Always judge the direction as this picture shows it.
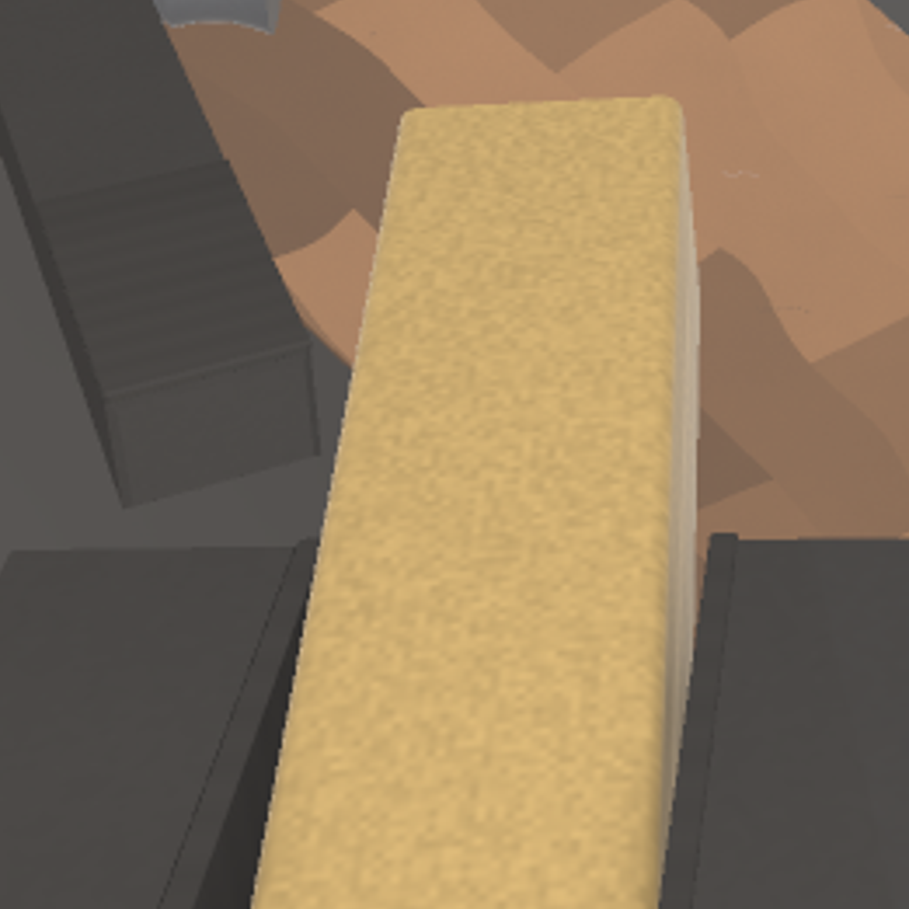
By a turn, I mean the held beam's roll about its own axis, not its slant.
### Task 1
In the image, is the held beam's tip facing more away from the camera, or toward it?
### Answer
Away
